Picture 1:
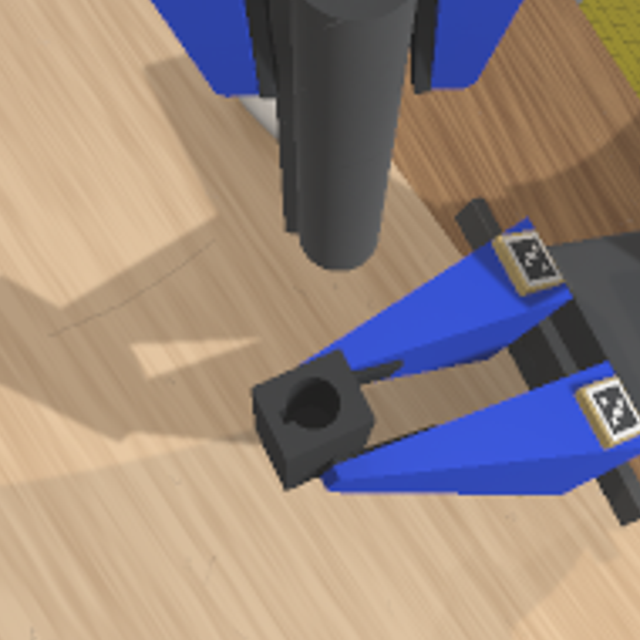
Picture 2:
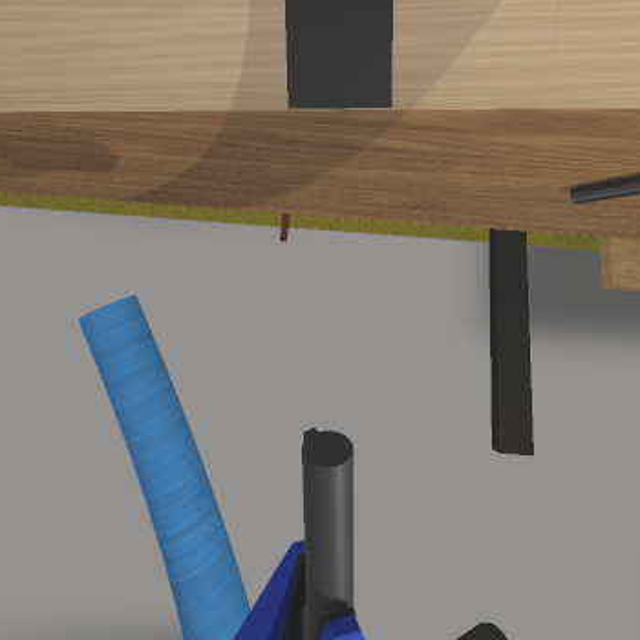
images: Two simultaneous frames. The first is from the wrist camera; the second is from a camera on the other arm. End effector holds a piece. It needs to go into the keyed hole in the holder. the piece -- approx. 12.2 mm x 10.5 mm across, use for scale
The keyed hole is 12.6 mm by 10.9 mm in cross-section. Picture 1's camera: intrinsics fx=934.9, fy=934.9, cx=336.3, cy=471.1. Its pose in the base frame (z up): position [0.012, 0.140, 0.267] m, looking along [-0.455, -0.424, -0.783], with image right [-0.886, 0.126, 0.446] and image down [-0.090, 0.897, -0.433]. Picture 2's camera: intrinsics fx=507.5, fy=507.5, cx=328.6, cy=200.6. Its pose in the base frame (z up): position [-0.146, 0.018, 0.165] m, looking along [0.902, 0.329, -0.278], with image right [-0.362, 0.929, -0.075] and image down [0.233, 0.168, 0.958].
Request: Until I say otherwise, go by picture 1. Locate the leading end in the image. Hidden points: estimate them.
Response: (338, 233)
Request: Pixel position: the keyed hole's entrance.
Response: (313, 403)
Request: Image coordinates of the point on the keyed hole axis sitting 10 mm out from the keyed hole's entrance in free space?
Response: (315, 389)
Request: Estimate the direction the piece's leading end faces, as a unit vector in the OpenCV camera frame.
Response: [-0.02, 0.18, 0.98]
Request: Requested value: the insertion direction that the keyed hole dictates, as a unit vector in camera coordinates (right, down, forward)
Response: [-0.06, 0.20, 0.98]
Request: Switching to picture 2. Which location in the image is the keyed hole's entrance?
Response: (340, 106)
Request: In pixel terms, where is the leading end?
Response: (327, 448)
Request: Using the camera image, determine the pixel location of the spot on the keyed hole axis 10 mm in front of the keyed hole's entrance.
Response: (341, 162)
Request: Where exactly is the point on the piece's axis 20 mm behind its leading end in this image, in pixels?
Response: (328, 528)
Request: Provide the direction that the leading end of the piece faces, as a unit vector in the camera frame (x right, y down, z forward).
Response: [-0.01, -0.97, -0.24]
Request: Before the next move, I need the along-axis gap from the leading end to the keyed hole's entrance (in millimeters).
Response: 68
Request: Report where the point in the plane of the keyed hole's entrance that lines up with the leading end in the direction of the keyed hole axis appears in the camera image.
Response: (322, 107)
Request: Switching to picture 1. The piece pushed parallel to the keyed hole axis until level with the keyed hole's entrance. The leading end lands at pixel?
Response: (317, 384)
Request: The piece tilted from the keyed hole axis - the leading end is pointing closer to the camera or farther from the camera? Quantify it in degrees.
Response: 1.1° farther
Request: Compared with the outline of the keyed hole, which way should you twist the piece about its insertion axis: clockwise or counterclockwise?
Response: Twist it counterclockwise.
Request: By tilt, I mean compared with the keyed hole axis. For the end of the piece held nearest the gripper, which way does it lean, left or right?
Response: left
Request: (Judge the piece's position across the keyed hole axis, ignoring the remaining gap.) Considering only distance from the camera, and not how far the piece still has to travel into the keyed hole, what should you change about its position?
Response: Move it closer to the camera
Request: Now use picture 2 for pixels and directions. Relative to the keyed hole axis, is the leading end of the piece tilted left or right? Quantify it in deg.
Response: 0.0°
